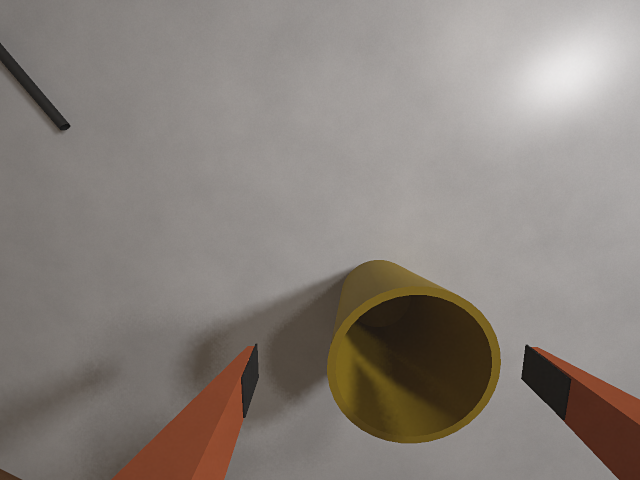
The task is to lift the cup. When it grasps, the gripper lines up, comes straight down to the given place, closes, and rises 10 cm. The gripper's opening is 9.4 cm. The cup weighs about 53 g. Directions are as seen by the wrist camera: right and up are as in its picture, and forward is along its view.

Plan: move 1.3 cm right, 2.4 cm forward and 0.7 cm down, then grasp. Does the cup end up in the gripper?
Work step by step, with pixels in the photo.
Open fingertips: [298, 355] and [514, 356]
Their height above the table: 7.4 cm
Way in: clear.
The fingers overlap it by 0.9 cm from their tips.
Width at the pads: 6.9 cm
Once gripped, the pads press on it head-on.
Weight: about 53 g
Center of mass: [390, 321], 0.1 cm horizontally from the middle of where it's gripped
The pads can hold that.
Answer: Yes
